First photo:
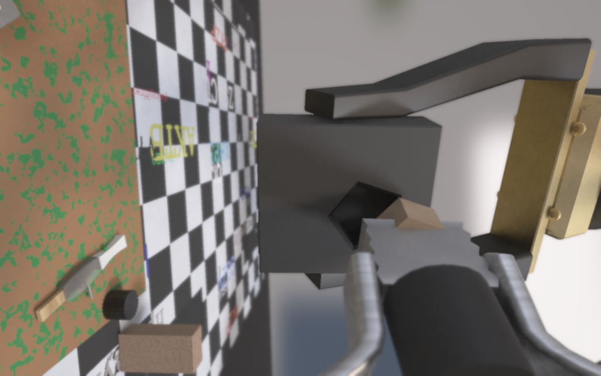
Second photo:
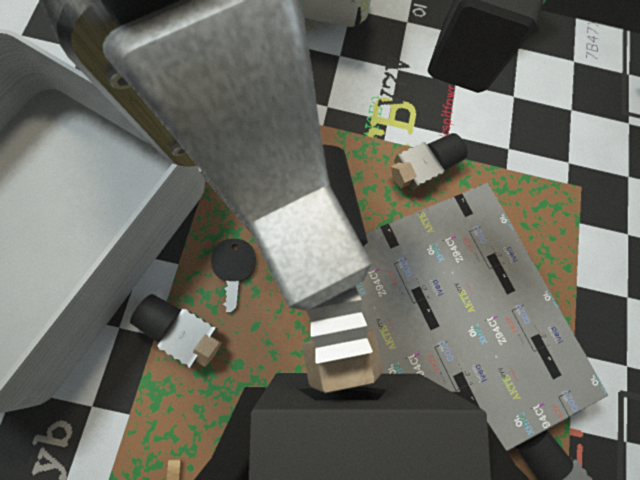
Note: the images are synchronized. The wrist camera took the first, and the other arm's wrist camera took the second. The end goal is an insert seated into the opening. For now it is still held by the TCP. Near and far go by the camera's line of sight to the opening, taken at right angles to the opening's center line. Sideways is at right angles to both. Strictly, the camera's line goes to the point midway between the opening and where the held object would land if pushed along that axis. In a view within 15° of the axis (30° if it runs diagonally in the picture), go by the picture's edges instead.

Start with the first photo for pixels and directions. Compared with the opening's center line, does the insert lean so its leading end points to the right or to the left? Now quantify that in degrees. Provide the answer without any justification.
Right, 6°
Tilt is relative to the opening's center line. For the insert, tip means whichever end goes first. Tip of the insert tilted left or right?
Right
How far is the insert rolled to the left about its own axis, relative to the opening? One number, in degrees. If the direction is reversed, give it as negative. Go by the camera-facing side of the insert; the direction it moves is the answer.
-1
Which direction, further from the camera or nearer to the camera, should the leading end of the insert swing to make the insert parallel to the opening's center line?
Further
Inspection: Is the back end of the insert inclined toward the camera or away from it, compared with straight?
The back end is inclined 9° away from the camera.
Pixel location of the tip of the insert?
(403, 222)
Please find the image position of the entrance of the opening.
(367, 216)
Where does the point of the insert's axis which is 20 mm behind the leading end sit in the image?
(425, 275)
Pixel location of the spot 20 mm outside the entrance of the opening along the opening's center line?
(383, 253)
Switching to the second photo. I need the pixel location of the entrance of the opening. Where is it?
(343, 392)
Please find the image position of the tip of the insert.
(347, 382)
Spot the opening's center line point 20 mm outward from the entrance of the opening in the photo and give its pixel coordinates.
(343, 302)
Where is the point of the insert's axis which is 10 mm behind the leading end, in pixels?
(337, 332)
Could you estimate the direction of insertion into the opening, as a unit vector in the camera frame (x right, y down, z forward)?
[0.00, 0.98, -0.17]
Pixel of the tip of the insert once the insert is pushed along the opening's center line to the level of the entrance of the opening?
(347, 400)
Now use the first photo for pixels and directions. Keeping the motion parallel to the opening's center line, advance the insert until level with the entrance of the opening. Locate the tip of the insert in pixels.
(399, 216)
